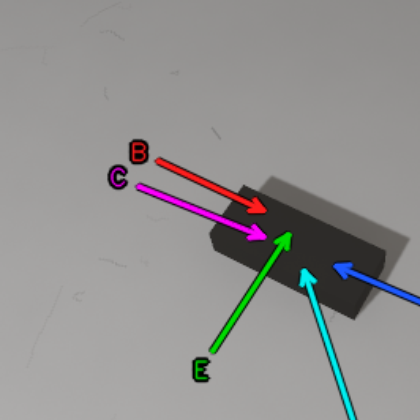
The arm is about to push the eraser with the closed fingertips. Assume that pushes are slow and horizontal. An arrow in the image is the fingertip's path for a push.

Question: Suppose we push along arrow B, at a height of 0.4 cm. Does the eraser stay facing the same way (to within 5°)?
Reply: No
